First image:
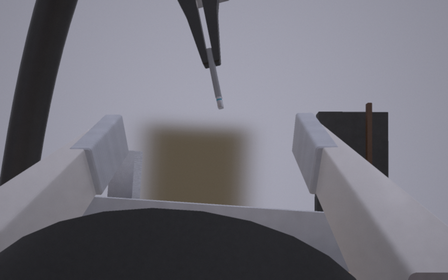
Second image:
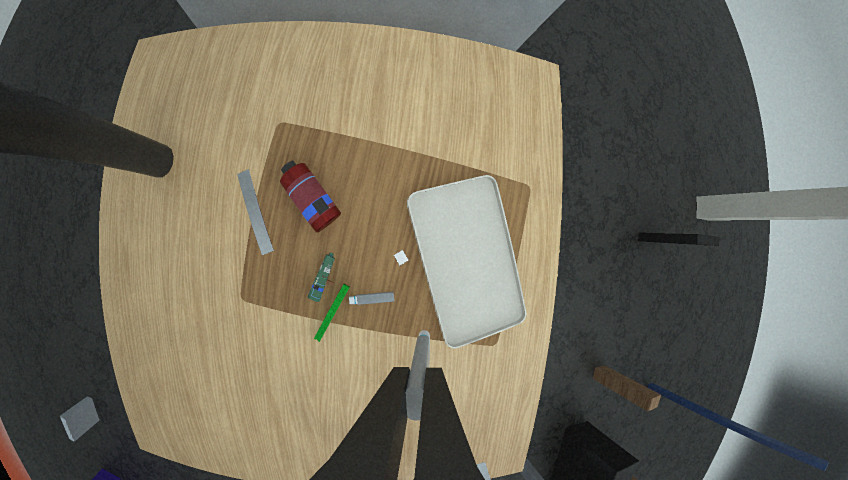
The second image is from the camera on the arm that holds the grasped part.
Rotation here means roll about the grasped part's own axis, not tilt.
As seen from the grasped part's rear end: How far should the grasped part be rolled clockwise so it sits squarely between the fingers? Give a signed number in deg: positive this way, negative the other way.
0
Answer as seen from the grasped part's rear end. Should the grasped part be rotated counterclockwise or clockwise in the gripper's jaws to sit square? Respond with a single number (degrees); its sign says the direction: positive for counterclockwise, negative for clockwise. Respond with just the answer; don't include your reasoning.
0
